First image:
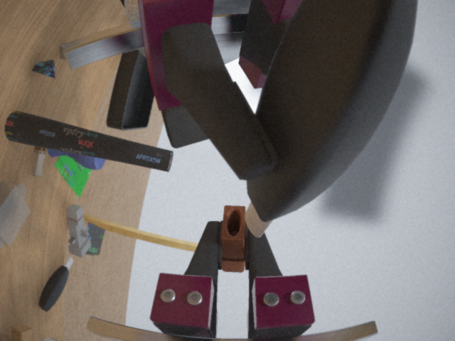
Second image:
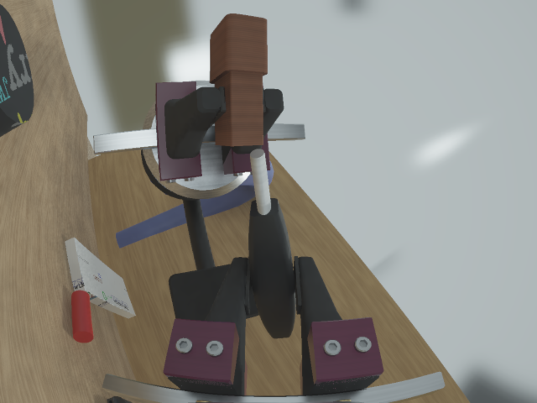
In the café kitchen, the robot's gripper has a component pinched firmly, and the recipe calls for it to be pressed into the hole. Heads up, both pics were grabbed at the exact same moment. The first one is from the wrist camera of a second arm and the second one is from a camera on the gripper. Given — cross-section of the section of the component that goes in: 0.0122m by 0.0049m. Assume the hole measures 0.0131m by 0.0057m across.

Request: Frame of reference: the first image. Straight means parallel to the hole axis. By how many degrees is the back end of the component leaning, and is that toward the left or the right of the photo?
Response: 10.1°, toward the right.
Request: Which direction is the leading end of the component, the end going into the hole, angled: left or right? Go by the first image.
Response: left
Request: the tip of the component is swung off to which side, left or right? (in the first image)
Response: left
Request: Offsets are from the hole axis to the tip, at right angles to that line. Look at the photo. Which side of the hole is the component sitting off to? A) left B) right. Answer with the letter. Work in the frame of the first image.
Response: B
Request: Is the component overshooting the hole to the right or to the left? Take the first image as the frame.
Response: right
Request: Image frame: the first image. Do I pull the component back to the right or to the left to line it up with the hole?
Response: left
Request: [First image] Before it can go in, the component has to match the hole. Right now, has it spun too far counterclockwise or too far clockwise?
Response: counterclockwise
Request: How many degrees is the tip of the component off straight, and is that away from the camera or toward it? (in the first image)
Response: 7.0°, away from the camera
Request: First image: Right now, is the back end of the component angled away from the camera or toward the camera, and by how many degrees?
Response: Toward the camera, 7.0 degrees
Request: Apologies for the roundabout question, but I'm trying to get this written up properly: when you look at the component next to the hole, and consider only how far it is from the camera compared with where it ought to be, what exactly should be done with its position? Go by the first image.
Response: Move it farther from the camera
